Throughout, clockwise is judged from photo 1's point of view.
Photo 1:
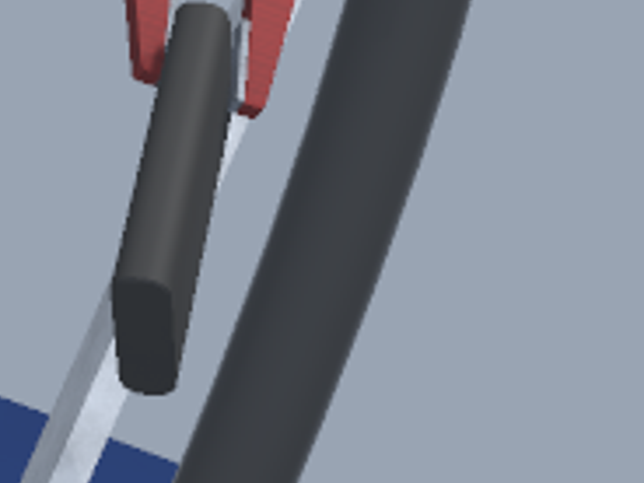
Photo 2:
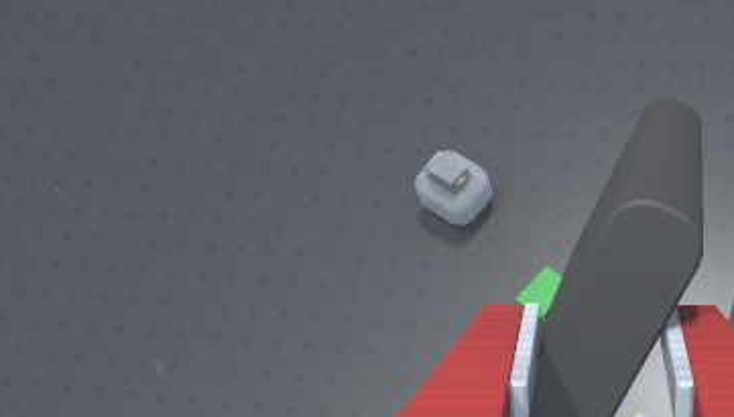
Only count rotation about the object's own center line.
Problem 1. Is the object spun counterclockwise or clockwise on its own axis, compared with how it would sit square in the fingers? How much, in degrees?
26° counterclockwise
